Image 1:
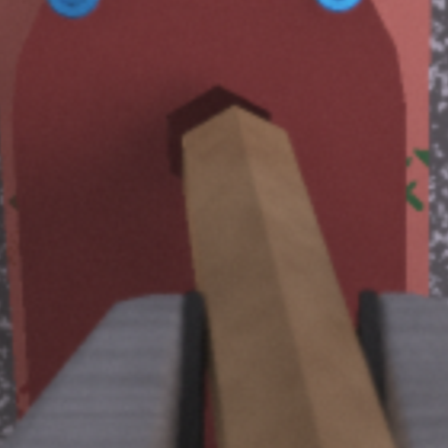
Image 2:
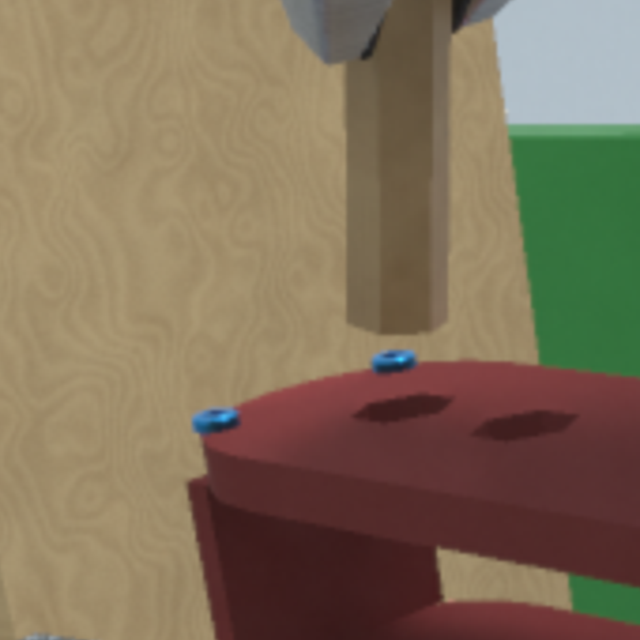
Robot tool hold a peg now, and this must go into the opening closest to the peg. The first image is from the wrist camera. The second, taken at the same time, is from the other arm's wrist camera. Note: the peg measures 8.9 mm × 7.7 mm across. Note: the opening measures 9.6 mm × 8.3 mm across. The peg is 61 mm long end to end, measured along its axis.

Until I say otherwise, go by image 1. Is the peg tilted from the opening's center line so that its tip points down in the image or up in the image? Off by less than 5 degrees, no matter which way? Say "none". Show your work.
Tip at (234, 160)
30 mm back along its center line: (286, 383)
If it were straight, that would be at (238, 314)
The difference has a component of 73.2 px down in the image
At about 17.67 px/mm, that's 73.2 / 17.67 = 4.1 mm
Its tail end leans asin(4.1 / 30) = 8° that way, so its tip points up in the image
Answer: up
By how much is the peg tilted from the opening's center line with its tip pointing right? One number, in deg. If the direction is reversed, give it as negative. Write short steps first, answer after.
Tip at (234, 160)
30 mm back along its center line: (286, 383)
If it were straight, that would be at (238, 314)
The difference has a component of 47.6 px right
At about 18.85 px/mm, that's 47.6 / 18.85 = 2.5 mm
Its tail end leans asin(2.5 / 30) = 5° that way, so its tip points left
Answer: -5
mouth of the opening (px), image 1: (219, 142)
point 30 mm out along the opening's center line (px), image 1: (217, 274)
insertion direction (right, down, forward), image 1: [-0.05, -0.20, 0.98]
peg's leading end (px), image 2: (397, 322)
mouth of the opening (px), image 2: (403, 408)
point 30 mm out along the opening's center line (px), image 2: (348, 56)
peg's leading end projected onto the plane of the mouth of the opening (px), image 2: (410, 404)
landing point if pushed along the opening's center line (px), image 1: (234, 136)
